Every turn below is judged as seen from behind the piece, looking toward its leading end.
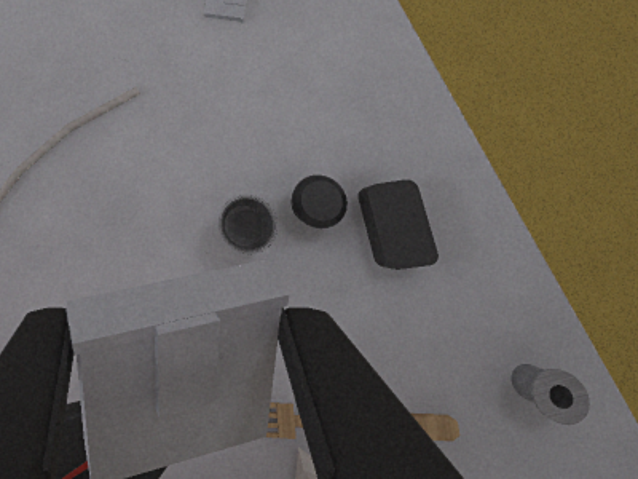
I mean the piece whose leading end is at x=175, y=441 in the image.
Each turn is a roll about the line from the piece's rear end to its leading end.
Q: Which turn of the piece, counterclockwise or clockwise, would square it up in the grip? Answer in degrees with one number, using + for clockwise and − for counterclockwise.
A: 16
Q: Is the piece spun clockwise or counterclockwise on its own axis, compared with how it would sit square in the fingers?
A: counterclockwise
